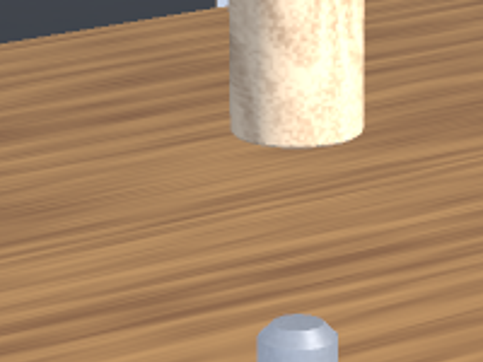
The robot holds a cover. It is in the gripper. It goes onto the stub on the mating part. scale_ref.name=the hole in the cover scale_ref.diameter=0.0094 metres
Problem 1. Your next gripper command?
It's lined up and straight, so slide it straight on.
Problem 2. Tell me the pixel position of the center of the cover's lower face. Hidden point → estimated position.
x=296, y=131
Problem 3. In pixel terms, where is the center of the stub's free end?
x=298, y=322
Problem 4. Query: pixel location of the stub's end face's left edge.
x=272, y=322
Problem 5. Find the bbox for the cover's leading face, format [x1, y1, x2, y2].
[230, 114, 362, 149]
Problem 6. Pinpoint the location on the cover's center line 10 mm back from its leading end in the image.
x=296, y=34
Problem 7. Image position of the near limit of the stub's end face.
x=298, y=331
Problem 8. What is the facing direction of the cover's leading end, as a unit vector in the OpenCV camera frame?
[0.00, 0.89, 0.45]
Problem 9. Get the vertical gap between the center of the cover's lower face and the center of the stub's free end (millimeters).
20.6 mm
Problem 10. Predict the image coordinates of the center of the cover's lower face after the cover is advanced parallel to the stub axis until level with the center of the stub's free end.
x=296, y=322
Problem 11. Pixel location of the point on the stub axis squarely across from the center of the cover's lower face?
x=297, y=131
